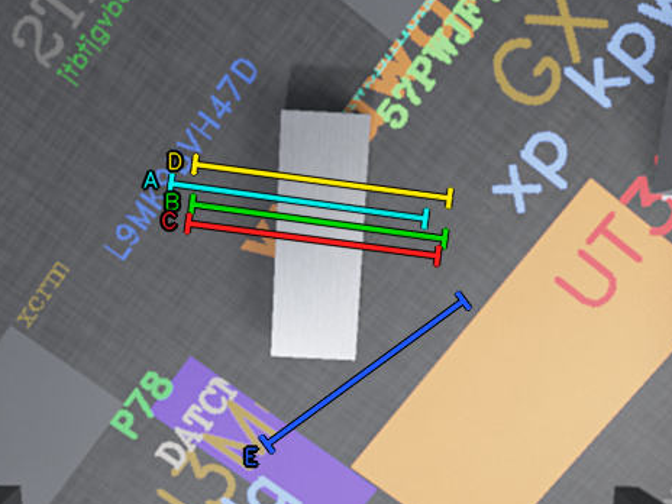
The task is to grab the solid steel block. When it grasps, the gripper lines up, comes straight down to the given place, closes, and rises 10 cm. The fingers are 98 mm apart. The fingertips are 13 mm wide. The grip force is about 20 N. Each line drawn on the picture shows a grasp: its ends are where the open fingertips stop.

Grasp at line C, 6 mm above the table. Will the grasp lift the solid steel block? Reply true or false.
true
